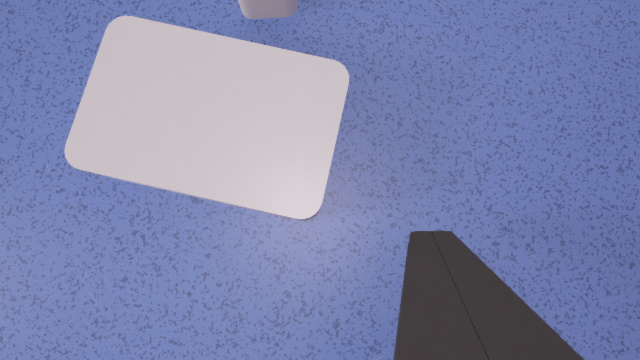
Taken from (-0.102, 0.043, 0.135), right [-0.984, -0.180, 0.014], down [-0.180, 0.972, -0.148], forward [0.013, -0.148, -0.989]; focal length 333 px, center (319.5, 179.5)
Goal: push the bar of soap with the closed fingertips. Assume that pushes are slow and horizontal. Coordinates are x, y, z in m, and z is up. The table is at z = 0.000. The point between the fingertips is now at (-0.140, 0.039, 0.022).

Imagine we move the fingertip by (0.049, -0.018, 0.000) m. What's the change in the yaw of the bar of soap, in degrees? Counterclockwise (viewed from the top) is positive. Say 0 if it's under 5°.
0

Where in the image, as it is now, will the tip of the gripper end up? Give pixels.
(293, 161)

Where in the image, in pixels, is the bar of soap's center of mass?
(220, 124)

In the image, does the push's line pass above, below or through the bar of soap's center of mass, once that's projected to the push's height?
Through it

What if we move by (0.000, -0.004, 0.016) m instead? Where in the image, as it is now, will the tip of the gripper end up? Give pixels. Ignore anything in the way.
(448, 224)

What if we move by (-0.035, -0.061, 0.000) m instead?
(544, 86)

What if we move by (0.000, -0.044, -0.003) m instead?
(441, 115)
